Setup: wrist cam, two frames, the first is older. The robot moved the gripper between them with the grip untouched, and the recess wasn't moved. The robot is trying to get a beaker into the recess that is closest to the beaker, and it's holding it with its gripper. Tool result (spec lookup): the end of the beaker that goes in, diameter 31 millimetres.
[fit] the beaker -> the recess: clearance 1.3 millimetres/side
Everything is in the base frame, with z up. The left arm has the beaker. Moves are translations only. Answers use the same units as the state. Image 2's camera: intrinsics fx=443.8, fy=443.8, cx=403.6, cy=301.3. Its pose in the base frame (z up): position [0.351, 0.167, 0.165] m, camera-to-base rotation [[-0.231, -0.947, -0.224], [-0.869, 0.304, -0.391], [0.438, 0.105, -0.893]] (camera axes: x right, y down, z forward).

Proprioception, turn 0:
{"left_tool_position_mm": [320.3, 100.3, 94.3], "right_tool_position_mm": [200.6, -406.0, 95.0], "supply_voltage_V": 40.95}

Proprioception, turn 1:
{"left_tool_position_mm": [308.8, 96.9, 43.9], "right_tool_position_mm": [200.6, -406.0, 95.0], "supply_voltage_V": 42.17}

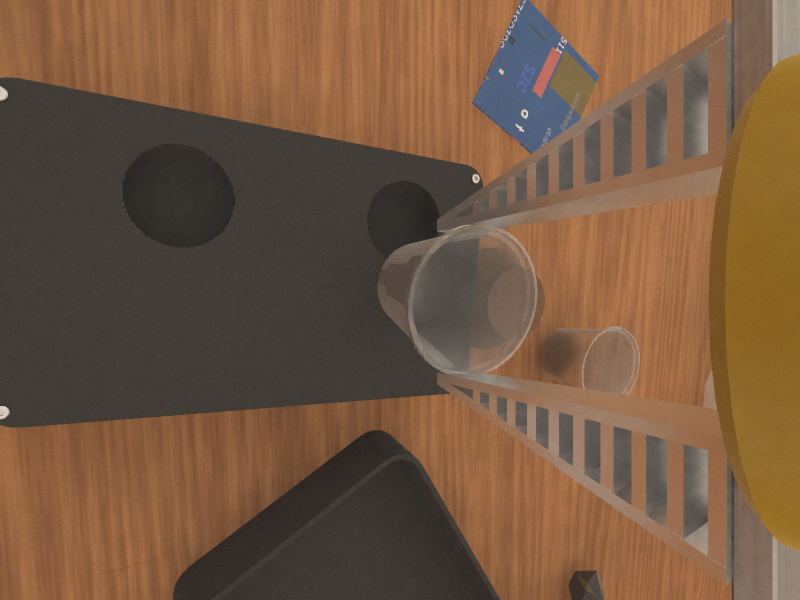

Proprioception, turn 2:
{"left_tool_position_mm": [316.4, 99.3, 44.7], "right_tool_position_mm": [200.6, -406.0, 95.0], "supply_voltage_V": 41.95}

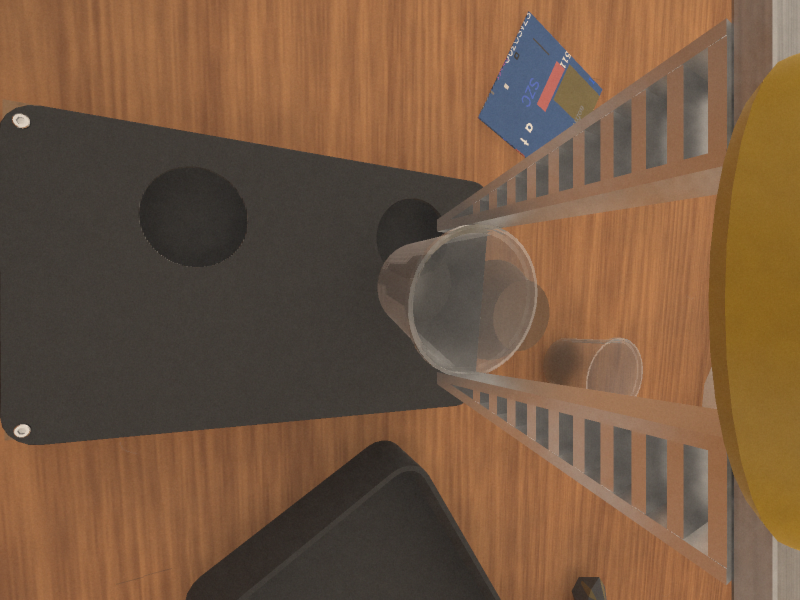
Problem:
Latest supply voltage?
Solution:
41.95 V

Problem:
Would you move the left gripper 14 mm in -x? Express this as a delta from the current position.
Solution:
[-14.0, 0.0, 0.0]
